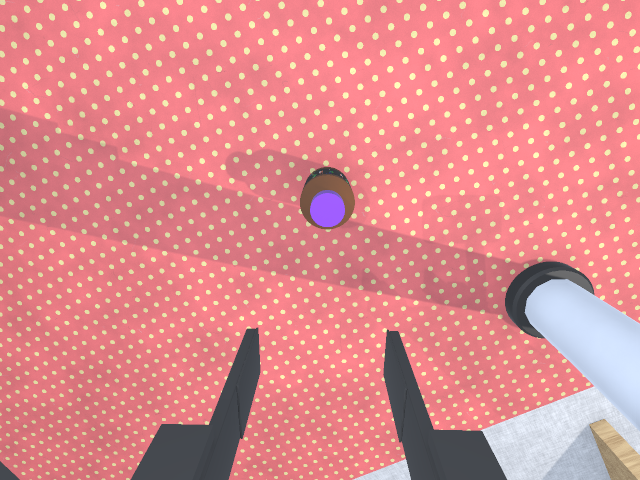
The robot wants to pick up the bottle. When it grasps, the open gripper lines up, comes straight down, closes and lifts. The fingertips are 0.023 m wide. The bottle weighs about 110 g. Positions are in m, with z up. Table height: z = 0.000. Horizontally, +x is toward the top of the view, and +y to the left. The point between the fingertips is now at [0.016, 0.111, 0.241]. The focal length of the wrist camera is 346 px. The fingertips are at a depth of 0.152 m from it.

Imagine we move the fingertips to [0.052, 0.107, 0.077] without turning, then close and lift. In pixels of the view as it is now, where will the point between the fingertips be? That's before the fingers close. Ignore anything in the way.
[328, 198]

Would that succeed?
Yes.

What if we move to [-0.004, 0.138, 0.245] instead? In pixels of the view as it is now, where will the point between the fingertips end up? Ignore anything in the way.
[260, 393]

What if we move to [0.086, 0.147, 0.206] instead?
[247, 177]

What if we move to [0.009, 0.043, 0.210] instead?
[450, 327]

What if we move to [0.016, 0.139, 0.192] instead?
[274, 298]
